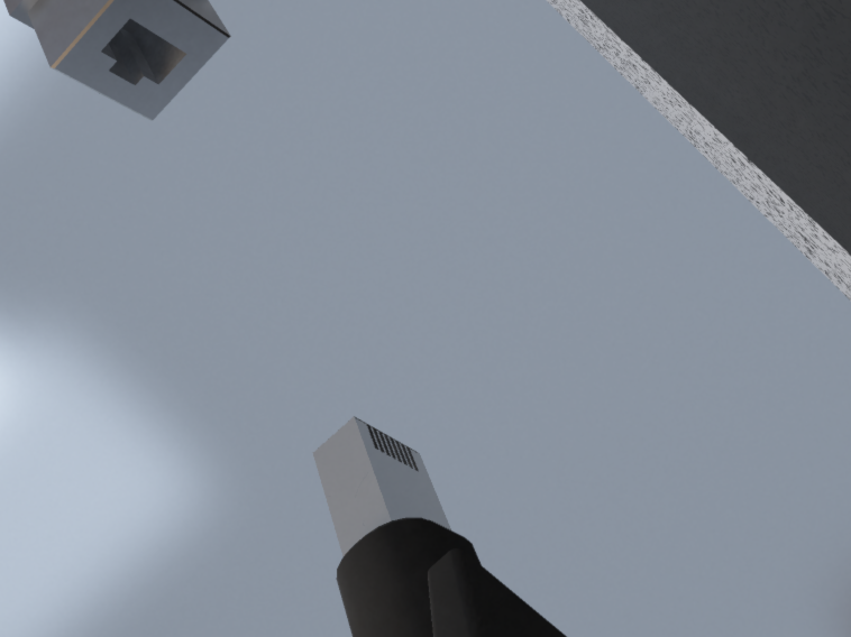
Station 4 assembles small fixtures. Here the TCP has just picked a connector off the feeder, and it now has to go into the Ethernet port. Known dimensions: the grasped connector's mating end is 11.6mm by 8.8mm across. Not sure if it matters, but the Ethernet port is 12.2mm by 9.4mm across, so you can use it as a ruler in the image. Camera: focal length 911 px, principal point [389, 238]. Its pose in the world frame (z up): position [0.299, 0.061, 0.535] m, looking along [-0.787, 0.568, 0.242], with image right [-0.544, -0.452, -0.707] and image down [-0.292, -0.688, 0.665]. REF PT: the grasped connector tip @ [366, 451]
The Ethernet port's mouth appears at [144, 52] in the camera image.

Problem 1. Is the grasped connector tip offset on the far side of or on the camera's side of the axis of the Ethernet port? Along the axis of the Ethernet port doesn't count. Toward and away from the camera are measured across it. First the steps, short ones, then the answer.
Tip at [366, 451], Ethernet port at [144, 52]
Gap along the axis ≈ 78.0 mm
Pushed straight in, it lands at [158, 61]
Its miss has a component of 13.5 px away from the camera
Scale that way ≈ 5.02 px/mm
Offset = 13.5 / 5.02 = 2.7 mm
Final answer: far side

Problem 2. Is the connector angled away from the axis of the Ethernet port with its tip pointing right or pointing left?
right

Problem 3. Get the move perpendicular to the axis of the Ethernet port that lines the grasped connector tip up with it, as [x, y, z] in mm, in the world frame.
[3.0, 0.0, -0.1]

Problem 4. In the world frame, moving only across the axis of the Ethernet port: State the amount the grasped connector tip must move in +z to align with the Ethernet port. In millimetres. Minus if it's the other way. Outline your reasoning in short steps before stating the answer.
Move right ≈ -1.3 mm, along [-0.45, 0.00, -0.89]
Move away from the camera ≈ -2.7 mm, along [-0.89, 0.00, 0.45]
z: -1.3 × -0.89 + -2.7 × 0.45 = -0.1 mm
Final answer: -0.1

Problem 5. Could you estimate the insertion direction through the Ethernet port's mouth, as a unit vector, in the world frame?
[0.00, 1.00, 0.00]

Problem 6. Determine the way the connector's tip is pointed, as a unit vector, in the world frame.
[-0.29, 0.96, 0.02]

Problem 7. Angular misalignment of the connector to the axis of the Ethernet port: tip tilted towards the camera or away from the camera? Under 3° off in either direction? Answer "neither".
away

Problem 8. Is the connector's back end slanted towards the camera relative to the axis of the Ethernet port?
yes

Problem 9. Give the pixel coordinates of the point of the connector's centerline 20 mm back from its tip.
[420, 602]

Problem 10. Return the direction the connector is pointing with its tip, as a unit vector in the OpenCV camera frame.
[-0.28, -0.56, 0.78]
